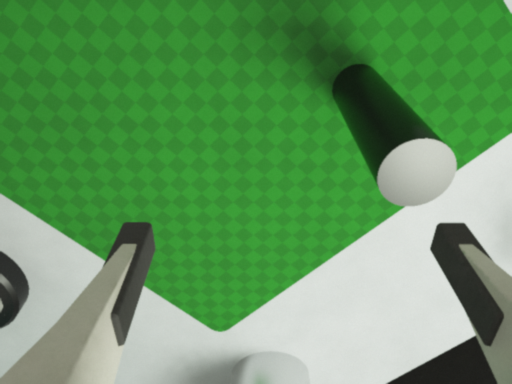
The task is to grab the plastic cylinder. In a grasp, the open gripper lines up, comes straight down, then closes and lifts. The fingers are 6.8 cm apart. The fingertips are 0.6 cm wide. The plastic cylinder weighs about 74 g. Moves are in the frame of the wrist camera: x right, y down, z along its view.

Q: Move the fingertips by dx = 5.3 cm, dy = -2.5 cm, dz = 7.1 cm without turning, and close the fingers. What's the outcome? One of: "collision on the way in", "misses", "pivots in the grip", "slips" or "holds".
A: holds
